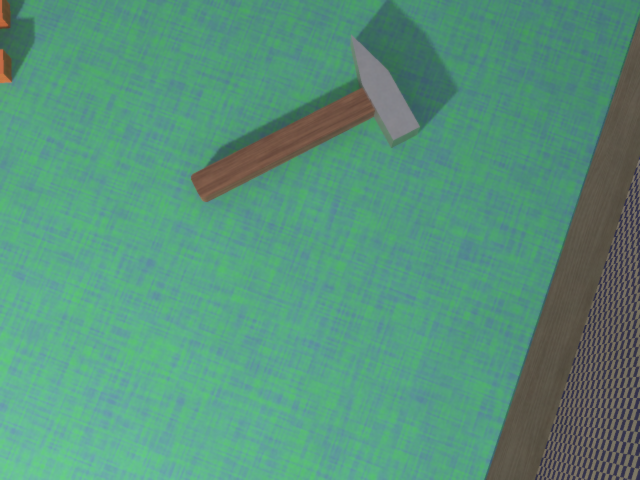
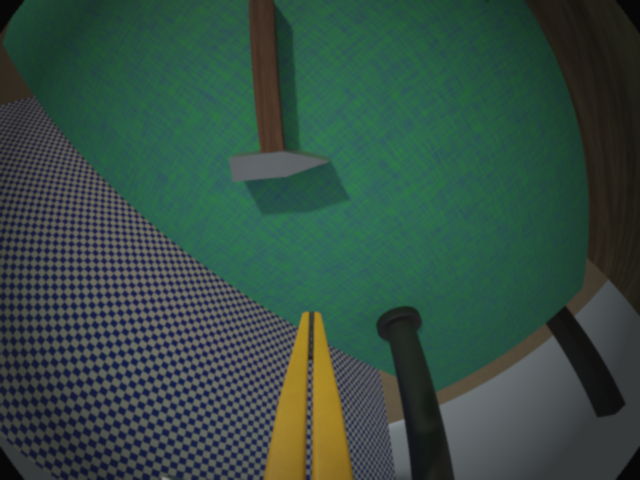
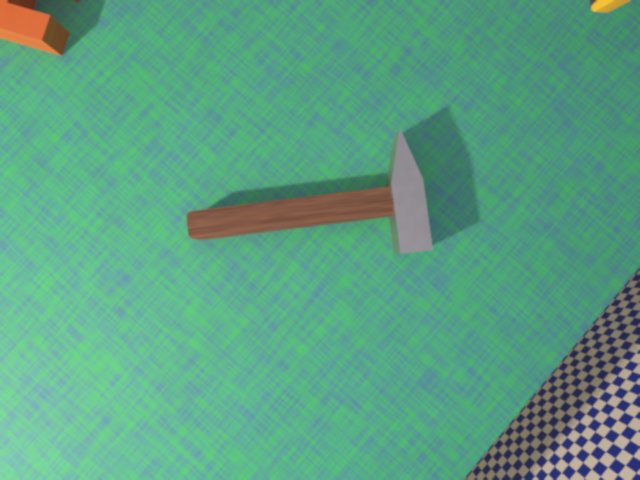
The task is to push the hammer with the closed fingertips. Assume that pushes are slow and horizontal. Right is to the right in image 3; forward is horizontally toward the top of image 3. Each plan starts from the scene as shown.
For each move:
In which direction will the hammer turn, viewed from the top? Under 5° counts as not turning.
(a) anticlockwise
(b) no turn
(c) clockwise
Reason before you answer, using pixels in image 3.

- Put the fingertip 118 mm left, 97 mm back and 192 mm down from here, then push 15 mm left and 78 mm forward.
Center of mass: (394, 204)
Path: (313, 251) to (297, 169)
Looking along the push, its line passes 82 mm left of the center of mass.
Pushing on the left turns it clockwise.
Answer: c

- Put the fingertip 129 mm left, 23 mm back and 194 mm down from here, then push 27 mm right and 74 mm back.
Center of mass: (394, 204)
Path: (301, 173) to (329, 250)
Looking along the push, its line passes 71 mm right of the center of mass.
Pushing on the right turns it counterclockwise.
Answer: a

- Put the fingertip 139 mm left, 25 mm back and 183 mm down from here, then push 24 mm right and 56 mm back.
Center of mass: (394, 204)
Path: (289, 171) to (315, 232)
Looking along the push, its line passes 78 mm right of the center of mass.
Pushing on the right turns it counterclockwise.
Answer: a

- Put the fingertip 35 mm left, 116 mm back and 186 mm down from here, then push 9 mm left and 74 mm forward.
Center of mass: (394, 204)
Path: (403, 270) to (392, 190)
The line of the push goes through the center of mass.
That leaves almost no lever to turn it.
Answer: b

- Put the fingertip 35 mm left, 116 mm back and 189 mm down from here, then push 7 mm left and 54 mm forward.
Center of mass: (394, 204)
Path: (402, 271) to (394, 213)
The line of the push goes through the center of mass.
That leaves almost no lever to turn it.
Answer: b

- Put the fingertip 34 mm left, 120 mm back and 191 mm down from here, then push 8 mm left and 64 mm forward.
Center of mass: (394, 204)
Path: (403, 275) to (393, 206)
The line of the push goes through the center of mass.
That leaves almost no lever to turn it.
Answer: b

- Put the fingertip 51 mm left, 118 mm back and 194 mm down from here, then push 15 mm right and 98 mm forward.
Center of mass: (394, 204)
Path: (384, 273) to (399, 170)
Looking along the push, its line passes 1 mm right of the center of mass.
The fingertip meets that side 74° from head-on, so it slides along it, and the force ends up left of the center of mass.
That turns it clockwise.
Answer: c

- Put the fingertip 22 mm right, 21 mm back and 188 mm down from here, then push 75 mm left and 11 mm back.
Center of mass: (394, 204)
Path: (462, 169) to (382, 180)
Looking along the push, its line passes 24 mm right of the center of mass.
Pushing on the right turns it counterclockwise.
Answer: a
